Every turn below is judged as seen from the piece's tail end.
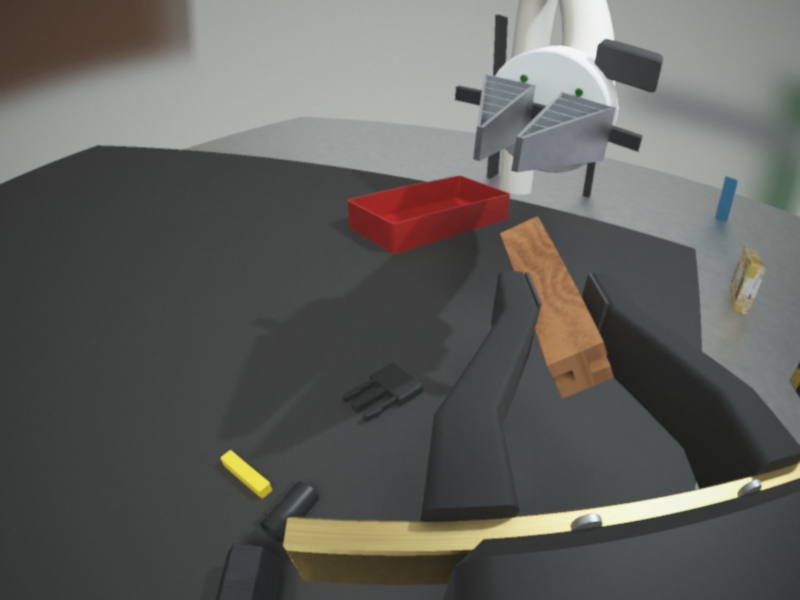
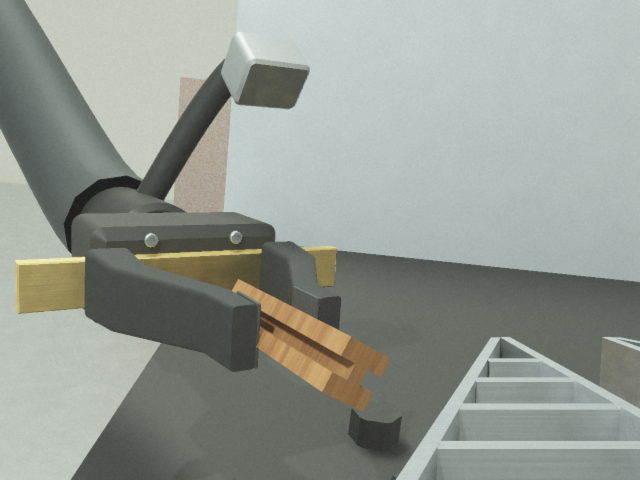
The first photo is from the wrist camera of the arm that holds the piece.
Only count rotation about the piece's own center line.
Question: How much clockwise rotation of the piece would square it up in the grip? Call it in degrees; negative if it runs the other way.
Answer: 30
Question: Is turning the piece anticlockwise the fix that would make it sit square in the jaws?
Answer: No
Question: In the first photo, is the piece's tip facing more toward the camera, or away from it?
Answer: Away
